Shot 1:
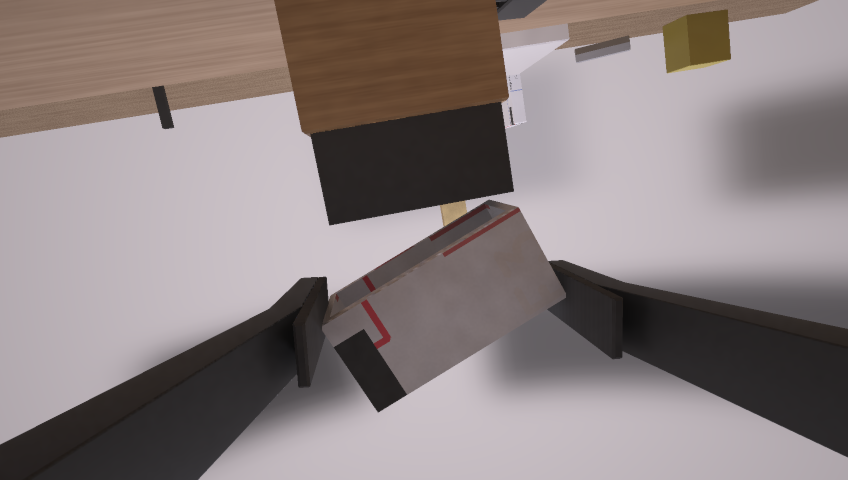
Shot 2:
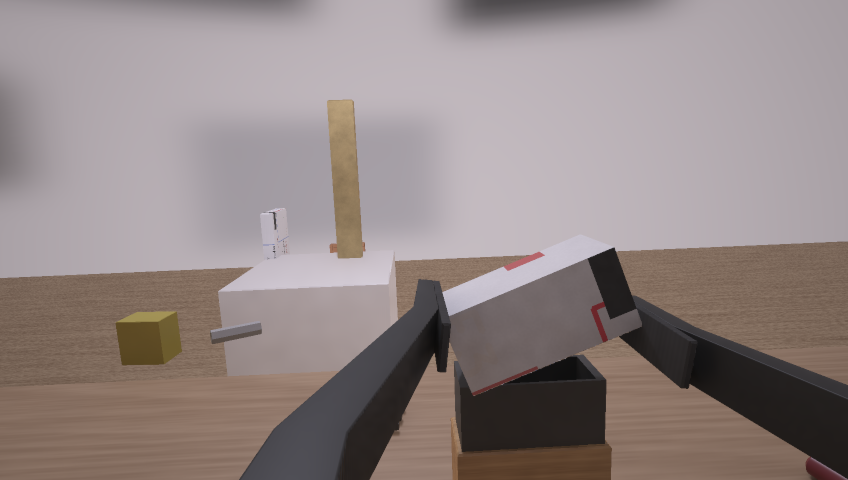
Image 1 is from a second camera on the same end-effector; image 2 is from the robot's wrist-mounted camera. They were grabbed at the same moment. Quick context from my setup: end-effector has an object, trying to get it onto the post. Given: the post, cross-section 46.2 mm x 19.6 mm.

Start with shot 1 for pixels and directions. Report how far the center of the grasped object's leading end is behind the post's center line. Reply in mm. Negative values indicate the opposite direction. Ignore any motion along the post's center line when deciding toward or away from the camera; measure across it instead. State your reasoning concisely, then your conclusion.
Shot 1: leading end at [413, 255], post at [419, 205]
Shot 2: leading end at [544, 345], post at [525, 370]
Let g be the gap along the axis, d the offset away from shot 1's camera, and s the offset to the right in shot 1
s ≈ -3.6 mm
In shot 1 it looks 12.1 mm out along the axis: 1.0 g - 0.08 d = 12.1
In shot 2 it looks 7.8 mm out along the axis: 0.91 g + 0.4 d - 0.13 s = 7.8
Solving: g = 11.5 mm, d = -7.8 mm
So: -7.8

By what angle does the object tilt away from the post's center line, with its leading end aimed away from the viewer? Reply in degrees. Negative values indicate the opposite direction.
-2

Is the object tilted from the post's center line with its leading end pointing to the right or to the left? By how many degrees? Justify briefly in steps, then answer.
Leading end at [413, 255]
20 mm back along its center line: [453, 319]
If it were straight, that would be at [427, 330]
The difference has a component of 27.1 px to the right
At about 3.84 px/mm, that's 27.1 / 3.84 = 7.1 mm
Its tail end leans asin(7.1 / 20) = 21° that way, so its leading end points to the left
So: Left, 21°
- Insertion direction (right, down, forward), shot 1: [-0.17, -0.97, -0.15]
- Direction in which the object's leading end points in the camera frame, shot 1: [-0.51, -0.84, -0.19]
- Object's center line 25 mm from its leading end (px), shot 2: [516, 273]
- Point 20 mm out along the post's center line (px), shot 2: [525, 312]
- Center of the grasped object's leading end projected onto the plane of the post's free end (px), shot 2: [544, 379]
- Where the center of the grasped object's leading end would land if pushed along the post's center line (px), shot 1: [405, 210]
